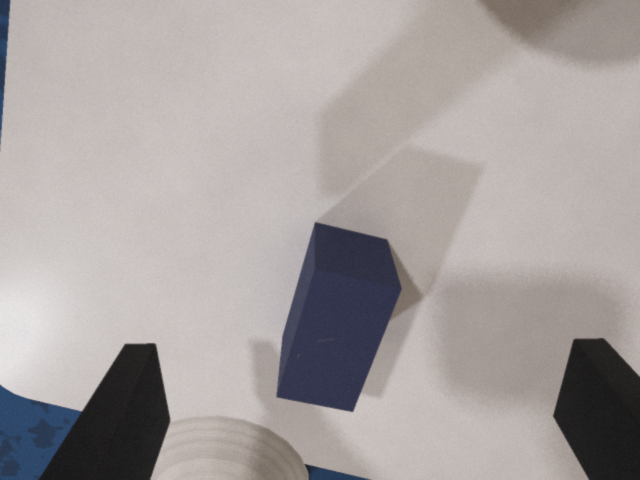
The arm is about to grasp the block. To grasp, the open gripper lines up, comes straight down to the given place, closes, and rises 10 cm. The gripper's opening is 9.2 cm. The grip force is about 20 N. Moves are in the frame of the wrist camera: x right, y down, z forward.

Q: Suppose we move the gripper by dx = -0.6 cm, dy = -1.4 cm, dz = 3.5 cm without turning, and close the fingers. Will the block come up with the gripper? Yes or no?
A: Yes

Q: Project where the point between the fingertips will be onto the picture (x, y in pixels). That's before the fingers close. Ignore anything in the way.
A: (334, 303)

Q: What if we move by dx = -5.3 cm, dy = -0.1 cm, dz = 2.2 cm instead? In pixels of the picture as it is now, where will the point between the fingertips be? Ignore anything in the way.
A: (164, 355)

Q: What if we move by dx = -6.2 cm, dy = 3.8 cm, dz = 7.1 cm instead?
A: (181, 430)

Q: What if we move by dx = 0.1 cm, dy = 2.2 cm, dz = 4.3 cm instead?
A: (355, 413)

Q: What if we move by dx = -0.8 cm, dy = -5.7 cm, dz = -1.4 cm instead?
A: (330, 118)

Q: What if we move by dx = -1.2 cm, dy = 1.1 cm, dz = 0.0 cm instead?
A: (312, 431)

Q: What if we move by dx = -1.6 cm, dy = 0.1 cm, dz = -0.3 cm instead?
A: (293, 391)

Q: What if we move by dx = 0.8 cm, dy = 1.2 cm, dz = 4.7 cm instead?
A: (375, 377)
